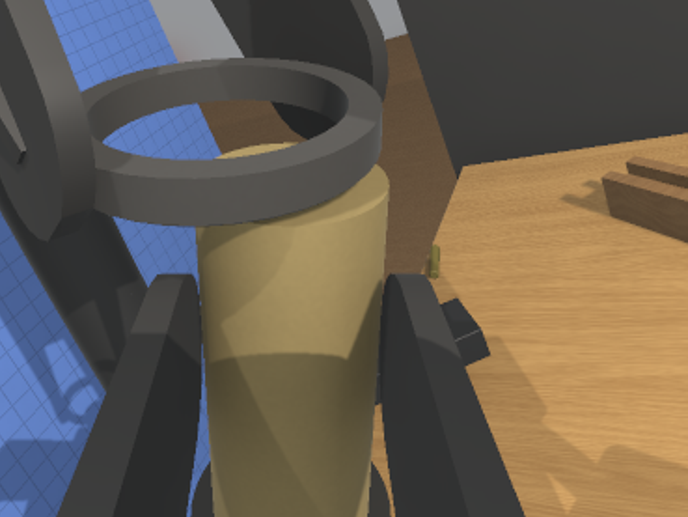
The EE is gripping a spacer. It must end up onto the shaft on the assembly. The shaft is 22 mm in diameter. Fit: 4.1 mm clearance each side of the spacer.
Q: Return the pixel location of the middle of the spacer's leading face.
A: (222, 143)

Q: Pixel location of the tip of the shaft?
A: (290, 178)

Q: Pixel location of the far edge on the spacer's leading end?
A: (227, 91)

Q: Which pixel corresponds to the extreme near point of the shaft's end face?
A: (298, 226)

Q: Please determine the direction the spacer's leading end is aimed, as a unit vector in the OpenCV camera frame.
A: [0.03, 0.91, 0.40]

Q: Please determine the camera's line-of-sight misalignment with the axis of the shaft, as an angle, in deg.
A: 65

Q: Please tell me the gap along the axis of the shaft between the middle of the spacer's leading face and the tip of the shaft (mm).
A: 2.1

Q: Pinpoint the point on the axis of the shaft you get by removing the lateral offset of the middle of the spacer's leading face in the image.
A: (290, 161)

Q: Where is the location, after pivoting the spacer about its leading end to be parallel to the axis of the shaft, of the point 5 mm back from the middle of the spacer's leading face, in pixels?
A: (221, 103)

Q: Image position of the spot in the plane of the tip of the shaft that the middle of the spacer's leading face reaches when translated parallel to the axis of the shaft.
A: (223, 159)

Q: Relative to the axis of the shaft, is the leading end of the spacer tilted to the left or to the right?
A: Right

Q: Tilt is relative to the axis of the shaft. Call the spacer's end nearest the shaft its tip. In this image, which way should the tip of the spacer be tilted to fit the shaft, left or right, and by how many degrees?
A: Left, 2 degrees

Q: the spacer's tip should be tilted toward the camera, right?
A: yes

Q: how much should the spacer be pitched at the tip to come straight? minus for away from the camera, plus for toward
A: +3°

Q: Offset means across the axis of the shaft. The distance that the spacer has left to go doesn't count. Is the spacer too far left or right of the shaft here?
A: left

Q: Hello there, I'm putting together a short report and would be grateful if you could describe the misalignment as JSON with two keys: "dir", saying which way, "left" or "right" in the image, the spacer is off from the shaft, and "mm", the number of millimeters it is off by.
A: {"dir": "left", "mm": 7.8}

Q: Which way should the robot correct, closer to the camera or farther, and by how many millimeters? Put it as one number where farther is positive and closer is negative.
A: -6.1 mm

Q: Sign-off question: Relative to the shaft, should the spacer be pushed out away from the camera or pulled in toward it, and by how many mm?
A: In toward the camera, 6.1 mm
